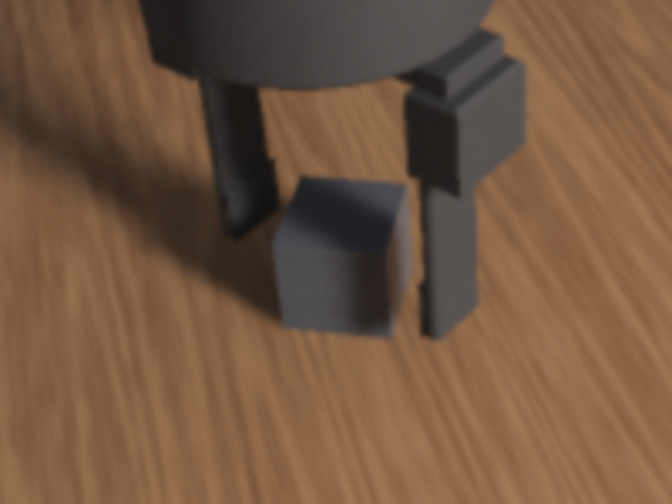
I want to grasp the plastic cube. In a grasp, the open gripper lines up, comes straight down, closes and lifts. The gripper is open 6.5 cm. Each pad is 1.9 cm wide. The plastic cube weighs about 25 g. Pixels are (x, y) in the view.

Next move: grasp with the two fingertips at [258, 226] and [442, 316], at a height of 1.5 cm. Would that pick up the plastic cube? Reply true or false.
true
